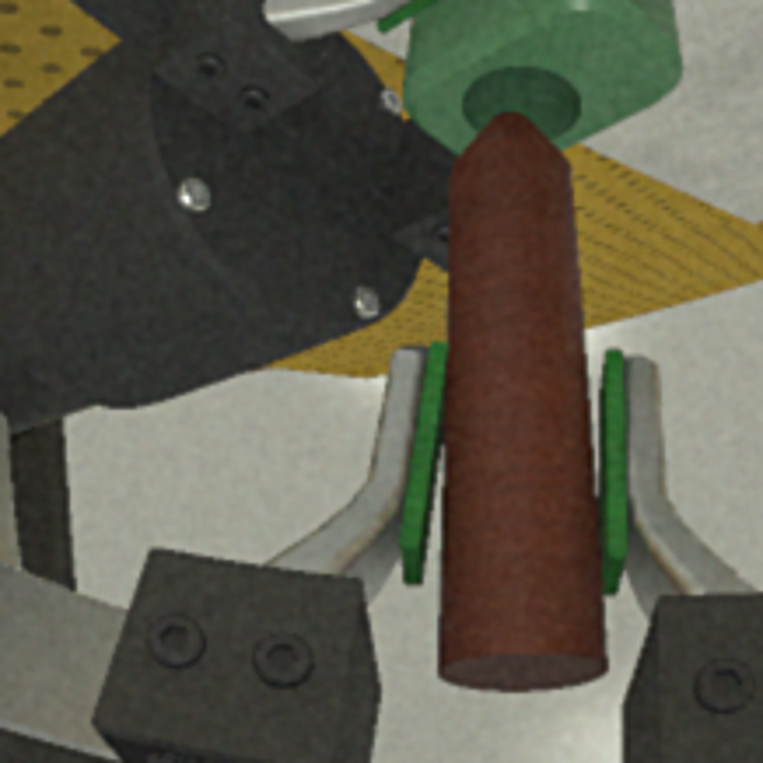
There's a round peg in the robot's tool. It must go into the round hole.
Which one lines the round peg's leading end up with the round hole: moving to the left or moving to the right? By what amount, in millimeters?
right, 1.5 mm
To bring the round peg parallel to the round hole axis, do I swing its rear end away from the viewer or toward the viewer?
away
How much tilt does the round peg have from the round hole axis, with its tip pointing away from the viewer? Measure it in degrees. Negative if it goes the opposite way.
4
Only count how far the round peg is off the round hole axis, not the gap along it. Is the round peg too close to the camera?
No.
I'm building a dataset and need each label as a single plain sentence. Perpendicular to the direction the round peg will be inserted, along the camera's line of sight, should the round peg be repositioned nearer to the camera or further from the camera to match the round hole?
It should be repositioned nearer to the camera.
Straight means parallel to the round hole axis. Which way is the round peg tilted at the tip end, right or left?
Left
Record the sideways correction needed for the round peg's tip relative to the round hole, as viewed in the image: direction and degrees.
Right, 2°
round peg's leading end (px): (509, 126)
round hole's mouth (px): (521, 107)
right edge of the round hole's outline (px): (581, 108)
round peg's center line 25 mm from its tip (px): (514, 284)
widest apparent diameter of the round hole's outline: 120 px
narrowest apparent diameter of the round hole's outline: 79 px
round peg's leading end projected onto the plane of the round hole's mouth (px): (509, 121)
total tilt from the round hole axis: 5°
